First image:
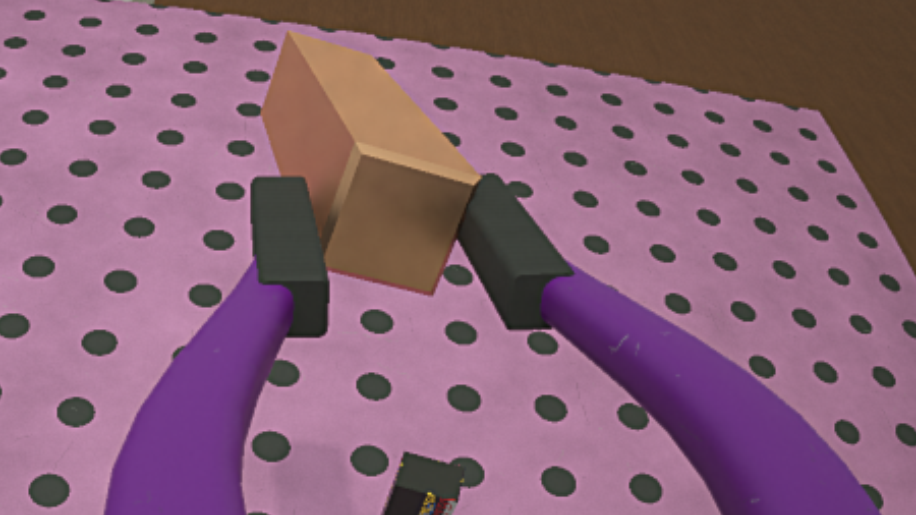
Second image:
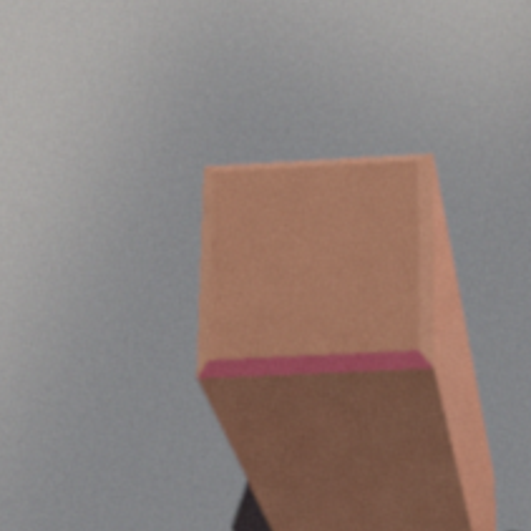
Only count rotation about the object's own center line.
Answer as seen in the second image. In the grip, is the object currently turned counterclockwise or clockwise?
Counterclockwise
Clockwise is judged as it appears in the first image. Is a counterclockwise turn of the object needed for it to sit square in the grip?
Yes
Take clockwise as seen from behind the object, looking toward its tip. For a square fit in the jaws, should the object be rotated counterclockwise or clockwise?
Counterclockwise
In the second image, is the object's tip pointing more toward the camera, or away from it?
Toward
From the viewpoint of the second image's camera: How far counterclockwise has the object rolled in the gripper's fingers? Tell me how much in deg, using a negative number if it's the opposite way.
17
